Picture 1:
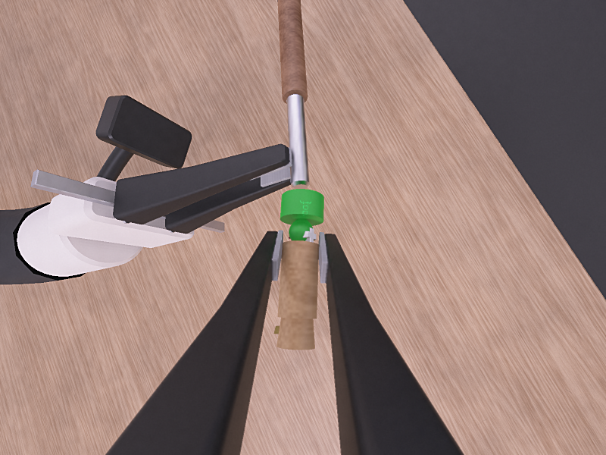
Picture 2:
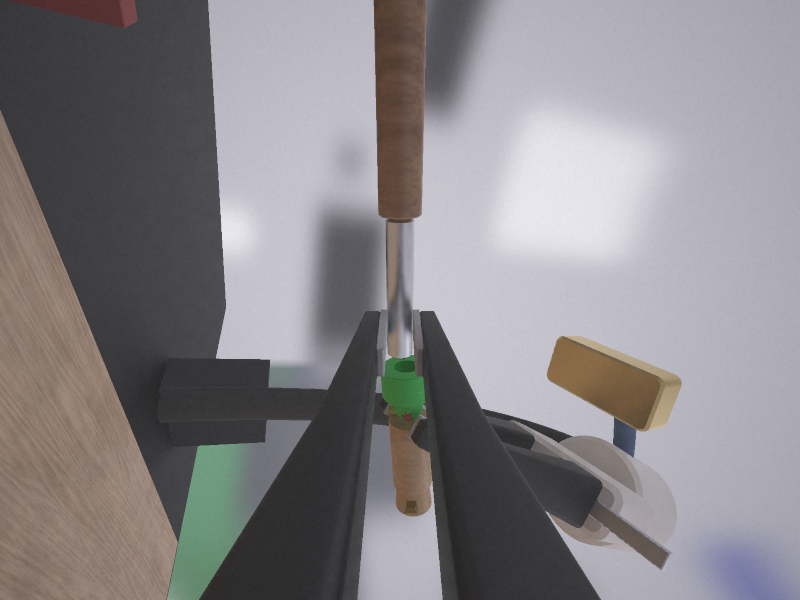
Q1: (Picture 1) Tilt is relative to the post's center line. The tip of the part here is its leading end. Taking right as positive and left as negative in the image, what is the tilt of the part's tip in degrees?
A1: 6°
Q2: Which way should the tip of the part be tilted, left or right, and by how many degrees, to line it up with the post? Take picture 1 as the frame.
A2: Left, 6 degrees
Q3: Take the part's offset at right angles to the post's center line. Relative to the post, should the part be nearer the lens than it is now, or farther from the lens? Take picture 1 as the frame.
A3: Farther
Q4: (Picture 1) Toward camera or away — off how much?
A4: 3 mm toward the camera.
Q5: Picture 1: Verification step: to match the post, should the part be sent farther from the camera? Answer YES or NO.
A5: YES
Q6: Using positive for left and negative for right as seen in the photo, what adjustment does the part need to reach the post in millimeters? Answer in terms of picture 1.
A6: +1 mm
